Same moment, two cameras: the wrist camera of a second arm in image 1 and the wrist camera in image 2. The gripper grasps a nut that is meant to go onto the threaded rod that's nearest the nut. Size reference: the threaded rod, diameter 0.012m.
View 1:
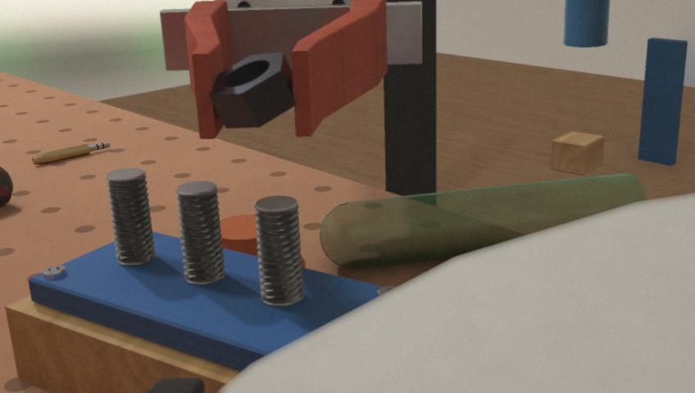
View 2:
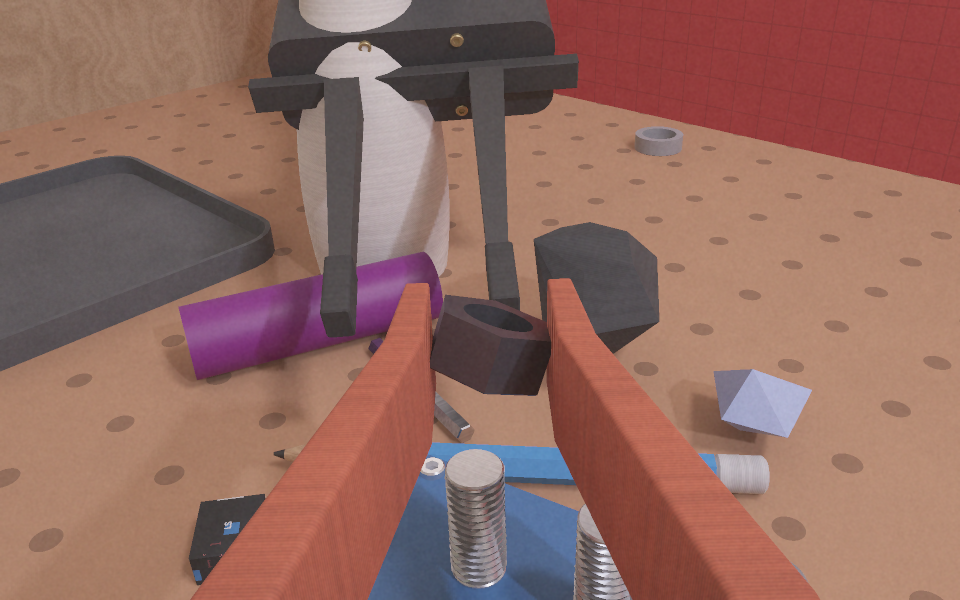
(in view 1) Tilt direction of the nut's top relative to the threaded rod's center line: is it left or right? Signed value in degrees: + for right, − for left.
-20
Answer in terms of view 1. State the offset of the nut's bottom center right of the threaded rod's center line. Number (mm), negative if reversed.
-2
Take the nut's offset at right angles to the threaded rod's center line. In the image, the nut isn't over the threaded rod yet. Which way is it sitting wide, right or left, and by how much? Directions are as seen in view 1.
Left, 2 mm
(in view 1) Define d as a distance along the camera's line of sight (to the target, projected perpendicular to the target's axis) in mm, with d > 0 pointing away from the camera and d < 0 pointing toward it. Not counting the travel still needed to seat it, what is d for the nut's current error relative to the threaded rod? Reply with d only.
3
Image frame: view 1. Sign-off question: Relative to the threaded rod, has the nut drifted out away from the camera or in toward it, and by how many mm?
Out away from the camera, 3 mm
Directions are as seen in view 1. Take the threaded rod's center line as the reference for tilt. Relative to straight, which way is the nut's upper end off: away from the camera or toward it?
Its upper end is off toward the camera.
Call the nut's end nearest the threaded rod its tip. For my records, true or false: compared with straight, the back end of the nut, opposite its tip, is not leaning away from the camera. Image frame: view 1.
True
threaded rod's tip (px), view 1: [276, 202]
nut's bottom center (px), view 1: [262, 107]
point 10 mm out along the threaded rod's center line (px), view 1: [273, 166]
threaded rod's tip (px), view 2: [474, 467]
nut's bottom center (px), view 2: [481, 371]
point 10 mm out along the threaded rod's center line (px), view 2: [472, 427]
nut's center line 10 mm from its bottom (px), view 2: [498, 318]
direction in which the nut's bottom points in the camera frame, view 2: [-0.28, 0.93, 0.24]
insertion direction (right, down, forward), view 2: [0.03, 0.87, 0.50]
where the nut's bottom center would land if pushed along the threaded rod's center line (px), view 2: [485, 478]
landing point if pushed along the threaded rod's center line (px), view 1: [269, 198]
